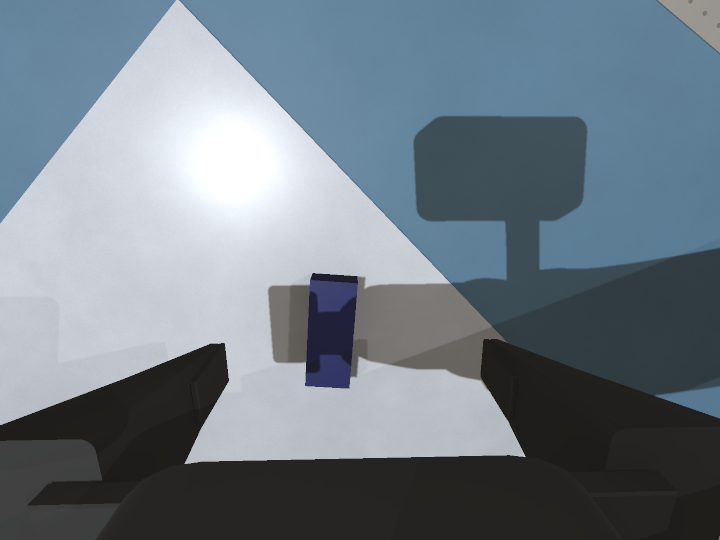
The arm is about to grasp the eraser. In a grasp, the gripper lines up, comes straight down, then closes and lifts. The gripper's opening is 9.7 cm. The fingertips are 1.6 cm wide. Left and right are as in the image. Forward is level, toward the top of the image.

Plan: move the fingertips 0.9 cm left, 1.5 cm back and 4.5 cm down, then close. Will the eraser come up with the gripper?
Yes

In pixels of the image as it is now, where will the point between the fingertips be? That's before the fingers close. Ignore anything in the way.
[337, 343]

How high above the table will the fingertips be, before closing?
0.5 cm

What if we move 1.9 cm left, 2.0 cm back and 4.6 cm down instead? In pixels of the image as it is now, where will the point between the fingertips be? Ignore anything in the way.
[318, 350]

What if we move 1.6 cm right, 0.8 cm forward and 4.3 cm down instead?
[388, 301]

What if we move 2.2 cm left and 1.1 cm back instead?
[299, 386]

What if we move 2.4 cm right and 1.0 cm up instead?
[422, 373]

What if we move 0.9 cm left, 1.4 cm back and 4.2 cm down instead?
[337, 343]

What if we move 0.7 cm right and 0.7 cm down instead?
[373, 351]

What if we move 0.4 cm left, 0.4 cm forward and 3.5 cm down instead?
[345, 314]
